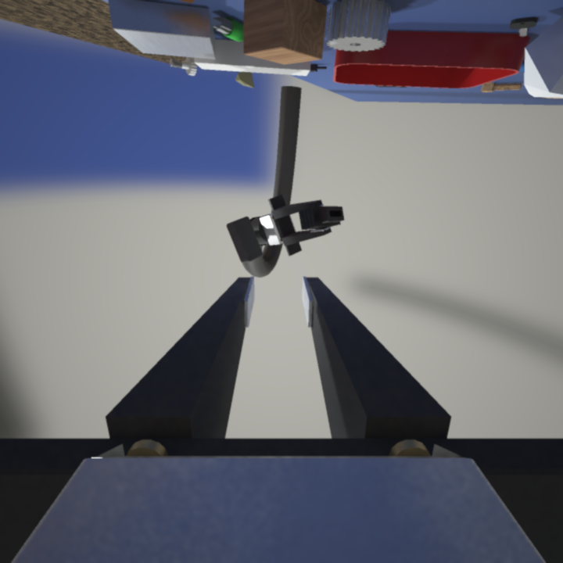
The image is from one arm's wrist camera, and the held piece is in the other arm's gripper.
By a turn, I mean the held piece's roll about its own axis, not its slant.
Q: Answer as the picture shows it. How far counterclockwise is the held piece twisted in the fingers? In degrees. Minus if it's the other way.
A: -14.5

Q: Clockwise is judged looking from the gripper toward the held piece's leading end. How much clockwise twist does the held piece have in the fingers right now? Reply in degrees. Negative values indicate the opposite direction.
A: -14.5

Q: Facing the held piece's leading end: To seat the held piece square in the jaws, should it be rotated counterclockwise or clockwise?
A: counterclockwise

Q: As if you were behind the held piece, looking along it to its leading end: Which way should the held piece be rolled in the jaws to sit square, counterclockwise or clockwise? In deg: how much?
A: 14.5° clockwise

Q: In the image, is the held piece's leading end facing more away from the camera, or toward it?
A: toward
